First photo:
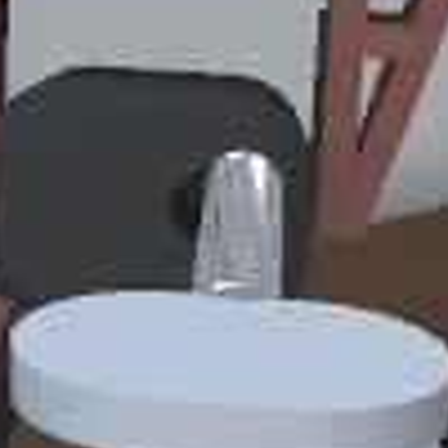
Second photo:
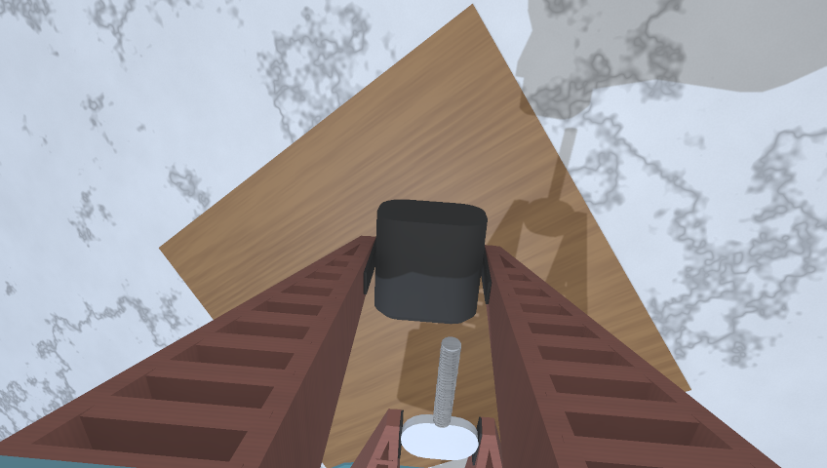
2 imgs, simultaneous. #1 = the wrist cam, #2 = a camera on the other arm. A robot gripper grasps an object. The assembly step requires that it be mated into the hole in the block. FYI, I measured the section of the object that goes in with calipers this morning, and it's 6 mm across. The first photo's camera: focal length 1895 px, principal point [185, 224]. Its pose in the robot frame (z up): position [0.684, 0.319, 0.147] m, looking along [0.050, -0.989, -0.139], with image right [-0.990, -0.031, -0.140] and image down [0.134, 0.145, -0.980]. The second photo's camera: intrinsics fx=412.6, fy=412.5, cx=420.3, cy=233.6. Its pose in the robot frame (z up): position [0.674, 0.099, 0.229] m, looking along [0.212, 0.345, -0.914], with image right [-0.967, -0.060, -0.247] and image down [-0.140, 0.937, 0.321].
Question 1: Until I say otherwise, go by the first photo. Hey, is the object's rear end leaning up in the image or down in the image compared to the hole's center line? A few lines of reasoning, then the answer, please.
Tip at [243, 185]
50 mm back along its center line: [228, 426]
If it were straight, that would be at [241, 289]
The difference has a component of 139.4 px down in the image
At about 18.18 px/mm, that's 139.4 / 18.18 = 7.7 mm
Its rear end leans asin(7.7 / 50) = 9° that way, so its tip points up in the image
Answer: down
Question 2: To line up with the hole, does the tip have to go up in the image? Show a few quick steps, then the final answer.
Tip at [243, 185], hole at [209, 207]
Gap along the axis ≈ 9.1 mm
Pushed straight in, it lands at [244, 173]
Its miss has a component of 34.4 px up in the image
Scale that way ≈ 11.75 px/mm
Offset = 34.4 / 11.75 = 2.9 mm
Answer: no
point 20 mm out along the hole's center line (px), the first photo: [203, 240]
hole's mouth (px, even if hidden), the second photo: [444, 309]
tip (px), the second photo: [451, 343]
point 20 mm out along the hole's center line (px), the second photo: [439, 367]
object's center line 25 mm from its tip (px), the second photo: [443, 402]
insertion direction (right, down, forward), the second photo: [0.06, -0.94, -0.33]
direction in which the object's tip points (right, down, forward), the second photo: [0.06, -0.88, -0.47]
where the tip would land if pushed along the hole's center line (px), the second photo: [454, 315]
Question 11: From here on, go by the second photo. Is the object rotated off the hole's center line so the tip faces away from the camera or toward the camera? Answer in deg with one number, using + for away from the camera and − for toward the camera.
-9
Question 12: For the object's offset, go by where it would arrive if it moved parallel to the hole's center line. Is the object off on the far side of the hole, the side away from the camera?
No
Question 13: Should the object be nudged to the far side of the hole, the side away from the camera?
Yes
